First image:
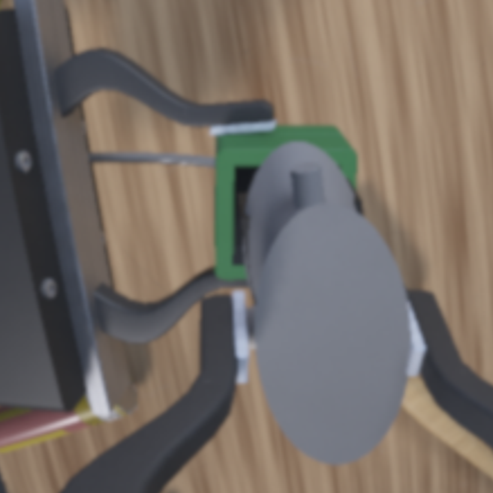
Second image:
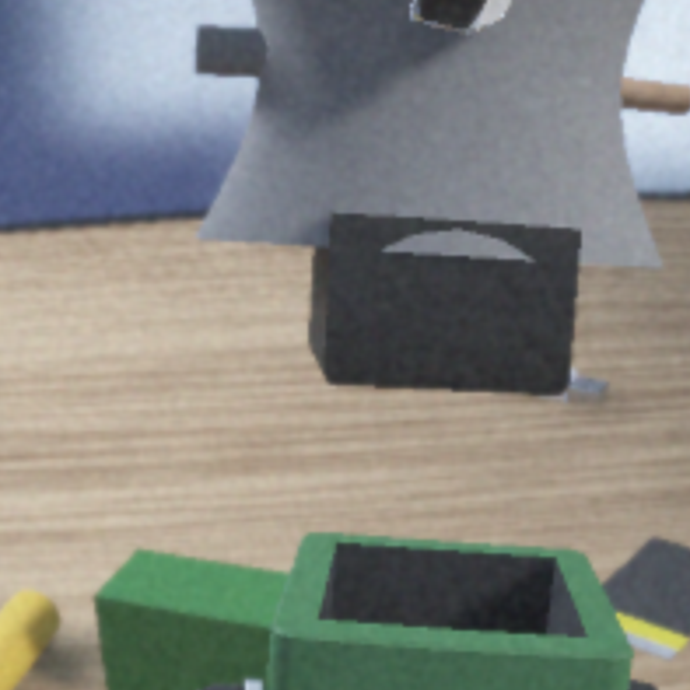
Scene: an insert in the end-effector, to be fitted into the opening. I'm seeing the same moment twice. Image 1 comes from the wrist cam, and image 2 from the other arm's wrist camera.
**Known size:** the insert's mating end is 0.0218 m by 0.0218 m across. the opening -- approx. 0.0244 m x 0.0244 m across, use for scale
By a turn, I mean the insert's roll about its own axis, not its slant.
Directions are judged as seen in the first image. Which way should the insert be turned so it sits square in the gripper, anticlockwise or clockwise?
clockwise

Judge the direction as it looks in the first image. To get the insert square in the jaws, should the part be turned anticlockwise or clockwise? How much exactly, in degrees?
9 deg clockwise

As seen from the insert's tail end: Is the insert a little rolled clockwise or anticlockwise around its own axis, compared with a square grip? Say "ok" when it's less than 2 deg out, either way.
anticlockwise
